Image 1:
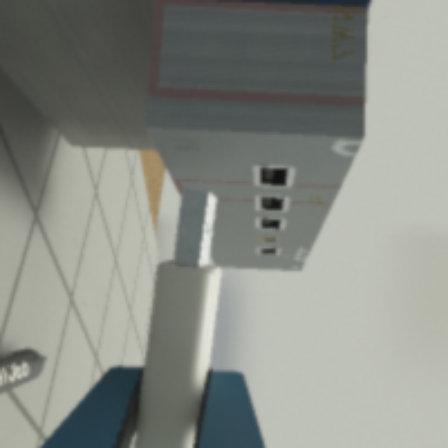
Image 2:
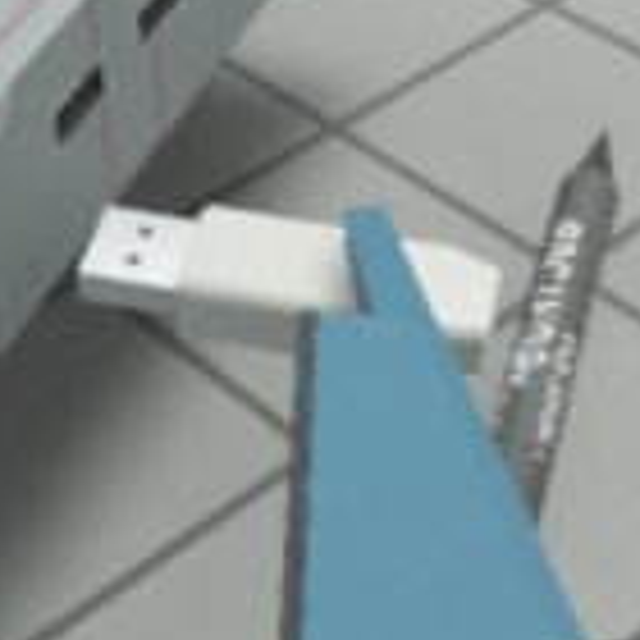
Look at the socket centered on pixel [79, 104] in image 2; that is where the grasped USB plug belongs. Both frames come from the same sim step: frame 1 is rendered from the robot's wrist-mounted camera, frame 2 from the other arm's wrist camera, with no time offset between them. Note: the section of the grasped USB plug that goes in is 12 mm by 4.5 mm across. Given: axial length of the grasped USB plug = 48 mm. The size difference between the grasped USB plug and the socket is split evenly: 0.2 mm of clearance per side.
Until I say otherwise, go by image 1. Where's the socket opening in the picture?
(273, 176)
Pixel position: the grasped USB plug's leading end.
(200, 192)
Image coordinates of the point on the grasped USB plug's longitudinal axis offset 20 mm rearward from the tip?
(184, 312)
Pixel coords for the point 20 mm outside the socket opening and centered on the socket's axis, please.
(268, 284)
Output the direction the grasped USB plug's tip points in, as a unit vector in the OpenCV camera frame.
[0.13, -0.99, -0.04]
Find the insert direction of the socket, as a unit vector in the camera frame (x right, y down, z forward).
[0.05, -0.99, 0.14]
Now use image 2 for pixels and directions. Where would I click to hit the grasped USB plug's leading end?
(93, 252)
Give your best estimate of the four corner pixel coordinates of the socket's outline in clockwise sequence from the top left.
(101, 59), (104, 92), (57, 150), (53, 116)
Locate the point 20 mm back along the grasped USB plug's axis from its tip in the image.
(257, 280)
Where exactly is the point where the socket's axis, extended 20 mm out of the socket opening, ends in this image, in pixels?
(230, 136)
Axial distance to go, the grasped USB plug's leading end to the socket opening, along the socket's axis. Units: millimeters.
6.5 mm
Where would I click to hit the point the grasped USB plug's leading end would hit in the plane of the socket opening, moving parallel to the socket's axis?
(44, 240)
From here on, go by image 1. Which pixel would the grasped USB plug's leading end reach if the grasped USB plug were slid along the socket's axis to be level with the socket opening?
(202, 155)
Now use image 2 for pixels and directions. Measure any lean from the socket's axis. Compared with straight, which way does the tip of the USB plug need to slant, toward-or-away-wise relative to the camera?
Away from the camera
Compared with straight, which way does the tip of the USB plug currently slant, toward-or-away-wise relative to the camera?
Toward the camera
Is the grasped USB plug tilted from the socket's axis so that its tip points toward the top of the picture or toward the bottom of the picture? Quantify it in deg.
3° down
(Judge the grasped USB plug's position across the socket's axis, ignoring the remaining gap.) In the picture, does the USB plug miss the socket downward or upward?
It misses downward in the picture.
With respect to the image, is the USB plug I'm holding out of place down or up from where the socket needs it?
down
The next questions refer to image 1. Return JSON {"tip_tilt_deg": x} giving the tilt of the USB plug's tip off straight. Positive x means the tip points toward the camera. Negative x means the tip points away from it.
{"tip_tilt_deg": 10}
